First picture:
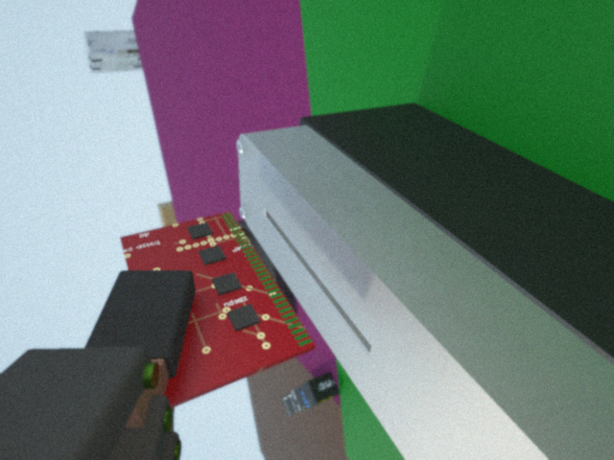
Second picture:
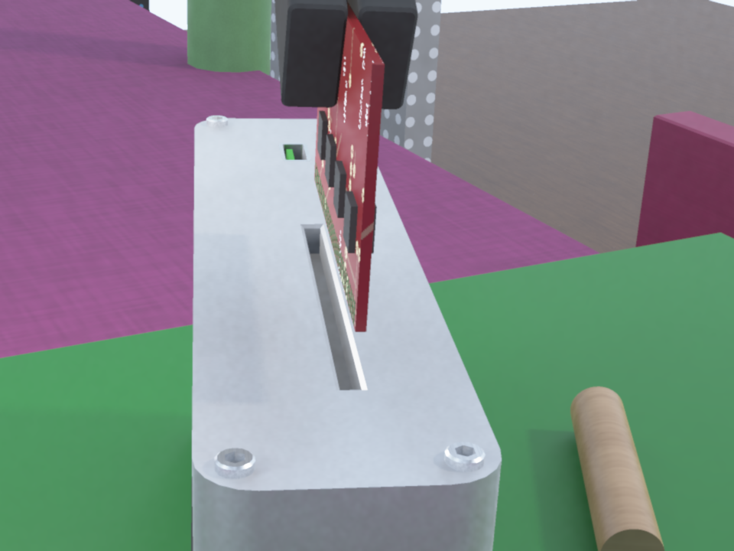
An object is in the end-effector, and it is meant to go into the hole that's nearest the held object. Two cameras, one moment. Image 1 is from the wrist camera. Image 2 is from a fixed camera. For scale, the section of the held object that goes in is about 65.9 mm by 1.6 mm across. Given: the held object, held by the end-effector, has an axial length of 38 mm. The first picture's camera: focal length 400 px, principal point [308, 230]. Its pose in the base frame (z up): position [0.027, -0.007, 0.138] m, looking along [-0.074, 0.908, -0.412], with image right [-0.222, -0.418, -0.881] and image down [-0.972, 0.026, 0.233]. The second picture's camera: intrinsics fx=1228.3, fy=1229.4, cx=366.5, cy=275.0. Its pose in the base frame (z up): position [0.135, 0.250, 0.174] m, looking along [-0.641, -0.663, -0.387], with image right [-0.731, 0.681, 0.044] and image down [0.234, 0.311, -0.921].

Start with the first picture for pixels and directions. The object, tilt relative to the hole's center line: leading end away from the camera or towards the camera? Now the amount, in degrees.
Towards, 1 deg

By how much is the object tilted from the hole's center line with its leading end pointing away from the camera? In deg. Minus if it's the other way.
-1

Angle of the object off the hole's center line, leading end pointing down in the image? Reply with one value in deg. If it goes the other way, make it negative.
-1

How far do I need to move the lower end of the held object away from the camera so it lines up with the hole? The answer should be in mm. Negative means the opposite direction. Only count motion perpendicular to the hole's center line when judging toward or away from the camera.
-4

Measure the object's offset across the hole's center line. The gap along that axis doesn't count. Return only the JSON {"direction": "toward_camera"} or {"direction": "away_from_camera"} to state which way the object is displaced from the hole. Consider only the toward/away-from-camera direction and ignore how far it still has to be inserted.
{"direction": "away_from_camera"}
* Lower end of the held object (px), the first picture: [265, 267]
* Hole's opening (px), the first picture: [306, 268]
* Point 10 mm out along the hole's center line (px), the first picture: [277, 277]
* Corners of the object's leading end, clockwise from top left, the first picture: [231, 212], [313, 341], [313, 345], [231, 216]
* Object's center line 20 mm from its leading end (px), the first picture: [201, 286]
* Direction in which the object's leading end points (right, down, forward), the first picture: [0.88, -0.24, 0.40]
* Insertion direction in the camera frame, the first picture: [0.88, -0.23, 0.41]
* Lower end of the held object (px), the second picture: [336, 245]
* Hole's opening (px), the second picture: [328, 294]
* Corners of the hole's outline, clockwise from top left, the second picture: [303, 225], [320, 225], [362, 387], [340, 388]
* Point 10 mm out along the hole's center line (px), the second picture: [330, 240]
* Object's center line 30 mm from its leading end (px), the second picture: [346, 63]
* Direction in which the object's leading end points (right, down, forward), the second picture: [-0.06, 0.92, 0.39]
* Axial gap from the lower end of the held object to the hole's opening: 11 mm
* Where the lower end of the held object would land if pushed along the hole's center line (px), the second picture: [333, 309]
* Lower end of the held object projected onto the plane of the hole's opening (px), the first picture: [298, 257]

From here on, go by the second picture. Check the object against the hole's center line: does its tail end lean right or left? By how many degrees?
Right, 1 deg
